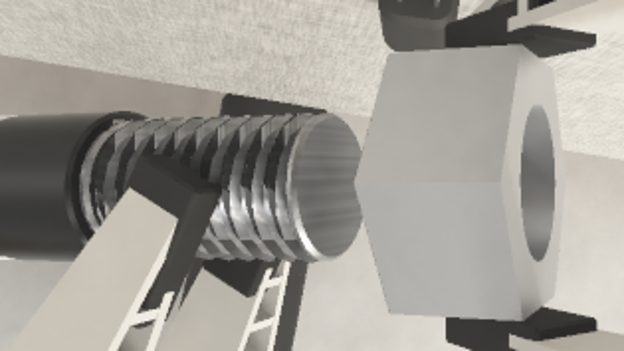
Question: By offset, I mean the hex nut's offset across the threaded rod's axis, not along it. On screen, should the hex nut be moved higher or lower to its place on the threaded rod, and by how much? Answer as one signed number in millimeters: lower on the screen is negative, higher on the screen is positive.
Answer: -0.6 mm
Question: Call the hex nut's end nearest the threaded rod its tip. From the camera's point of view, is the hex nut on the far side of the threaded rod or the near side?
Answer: The far side
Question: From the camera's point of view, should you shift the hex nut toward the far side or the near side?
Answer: The near side
